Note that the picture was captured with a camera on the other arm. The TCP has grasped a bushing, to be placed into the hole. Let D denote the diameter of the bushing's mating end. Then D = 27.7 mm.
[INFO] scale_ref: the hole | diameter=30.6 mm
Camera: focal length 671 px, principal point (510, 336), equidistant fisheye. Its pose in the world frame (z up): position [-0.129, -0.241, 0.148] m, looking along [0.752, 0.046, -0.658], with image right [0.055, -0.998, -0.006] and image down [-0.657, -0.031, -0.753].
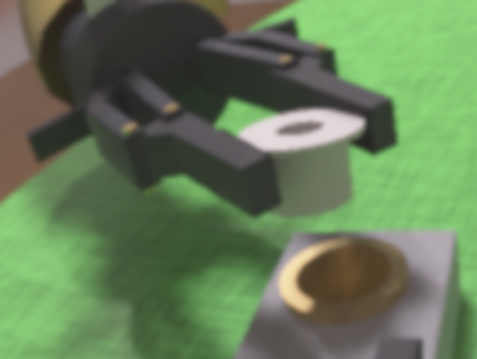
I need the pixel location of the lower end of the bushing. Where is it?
(308, 198)
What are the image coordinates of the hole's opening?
(343, 272)
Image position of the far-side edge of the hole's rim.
(338, 246)
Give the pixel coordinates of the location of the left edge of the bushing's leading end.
(264, 206)
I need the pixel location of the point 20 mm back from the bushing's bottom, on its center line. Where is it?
(300, 135)
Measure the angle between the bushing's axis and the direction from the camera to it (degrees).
68.2°
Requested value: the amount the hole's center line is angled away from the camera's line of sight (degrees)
55.8°
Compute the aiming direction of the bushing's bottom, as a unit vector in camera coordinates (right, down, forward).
[0.00, 0.82, 0.57]
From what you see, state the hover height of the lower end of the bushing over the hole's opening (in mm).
22.0 mm
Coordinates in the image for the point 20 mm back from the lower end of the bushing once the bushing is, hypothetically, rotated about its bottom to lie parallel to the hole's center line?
(297, 138)
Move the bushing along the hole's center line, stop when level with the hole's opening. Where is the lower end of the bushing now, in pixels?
(320, 258)
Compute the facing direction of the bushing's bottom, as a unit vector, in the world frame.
[-0.11, 0.00, -0.99]
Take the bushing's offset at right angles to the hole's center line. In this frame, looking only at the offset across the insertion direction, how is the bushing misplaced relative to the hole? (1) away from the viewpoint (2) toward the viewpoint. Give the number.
1
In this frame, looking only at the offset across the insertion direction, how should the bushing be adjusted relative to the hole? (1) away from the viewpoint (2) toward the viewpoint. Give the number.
2
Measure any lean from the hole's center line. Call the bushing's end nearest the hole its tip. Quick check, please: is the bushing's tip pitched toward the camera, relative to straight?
Yes
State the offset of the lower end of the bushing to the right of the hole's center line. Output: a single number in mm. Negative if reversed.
-6.2
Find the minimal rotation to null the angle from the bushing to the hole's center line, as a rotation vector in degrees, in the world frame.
[0, -6, 0]
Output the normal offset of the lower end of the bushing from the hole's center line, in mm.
12.1 mm
